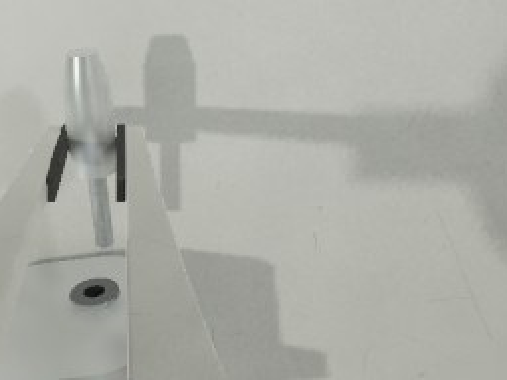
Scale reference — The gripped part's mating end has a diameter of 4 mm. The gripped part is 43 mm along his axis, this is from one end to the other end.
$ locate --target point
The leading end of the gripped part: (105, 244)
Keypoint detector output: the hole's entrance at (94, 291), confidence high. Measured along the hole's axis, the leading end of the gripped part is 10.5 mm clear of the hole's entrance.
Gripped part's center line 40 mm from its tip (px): (83, 67)
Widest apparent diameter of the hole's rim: 22 px
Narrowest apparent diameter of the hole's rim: 12 px
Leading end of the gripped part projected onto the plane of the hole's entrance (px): (111, 289)

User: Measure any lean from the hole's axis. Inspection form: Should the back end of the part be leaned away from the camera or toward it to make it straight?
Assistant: The back end should be leaned 6° away from the camera.

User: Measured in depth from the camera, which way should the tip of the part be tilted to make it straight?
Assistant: Toward the camera

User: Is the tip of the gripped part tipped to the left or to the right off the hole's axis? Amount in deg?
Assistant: Left, 1°

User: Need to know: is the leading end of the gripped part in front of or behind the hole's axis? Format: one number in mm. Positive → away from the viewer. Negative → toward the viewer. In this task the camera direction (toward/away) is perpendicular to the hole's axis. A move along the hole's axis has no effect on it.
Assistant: 0
